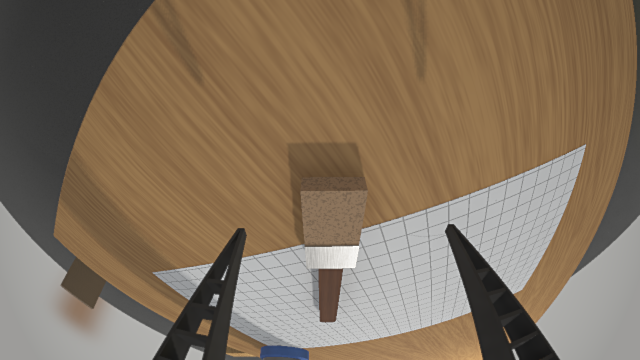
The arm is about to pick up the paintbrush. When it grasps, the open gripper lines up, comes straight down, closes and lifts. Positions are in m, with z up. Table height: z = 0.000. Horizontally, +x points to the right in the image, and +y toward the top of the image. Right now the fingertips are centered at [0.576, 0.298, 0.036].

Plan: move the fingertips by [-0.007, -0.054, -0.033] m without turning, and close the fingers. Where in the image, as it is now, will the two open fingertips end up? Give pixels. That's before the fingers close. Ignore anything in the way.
[262, 246] and [396, 245]

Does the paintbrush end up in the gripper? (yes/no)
yes

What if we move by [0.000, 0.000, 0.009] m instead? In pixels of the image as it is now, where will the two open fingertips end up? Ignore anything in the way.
[241, 247] and [452, 242]

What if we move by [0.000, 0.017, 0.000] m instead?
[237, 204] and [458, 201]
